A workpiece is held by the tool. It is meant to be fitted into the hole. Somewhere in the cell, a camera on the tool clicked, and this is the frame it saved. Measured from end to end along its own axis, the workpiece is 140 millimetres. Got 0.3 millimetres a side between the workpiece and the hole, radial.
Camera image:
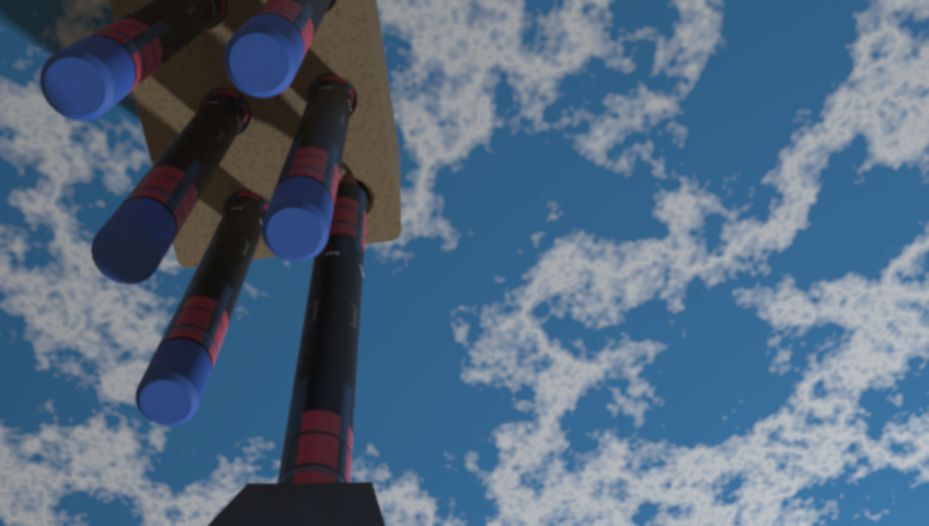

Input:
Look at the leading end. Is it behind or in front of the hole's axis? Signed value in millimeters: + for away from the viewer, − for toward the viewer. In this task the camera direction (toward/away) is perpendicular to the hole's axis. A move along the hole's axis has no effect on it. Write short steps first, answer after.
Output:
Leading end at (349, 170), hole at (349, 198)
Gap along the axis ≈ 0.2 mm
Pushed straight in, it lands at (349, 170)
Its miss has a component of 27.7 px toward the viewer
Scale that way ≈ 3.59 px/mm
Offset = 27.7 / 3.59 = 7.7 mm
=> -7.7
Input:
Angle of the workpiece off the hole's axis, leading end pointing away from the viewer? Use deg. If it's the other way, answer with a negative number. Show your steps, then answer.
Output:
If it were straight, the workpiece would be seen about 17° from end-on
It's seen about 23° from end-on
Its tail end leans 23 - 17 = 6° away from the viewer, so its leading end points toward the viewer
=> -6
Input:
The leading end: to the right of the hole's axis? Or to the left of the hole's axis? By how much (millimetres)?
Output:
1.1 mm left
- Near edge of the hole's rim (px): (352, 178)
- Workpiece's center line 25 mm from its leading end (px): (344, 211)
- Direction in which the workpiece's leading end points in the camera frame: [-0.07, -0.48, 0.88]
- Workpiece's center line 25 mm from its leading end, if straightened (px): (344, 202)
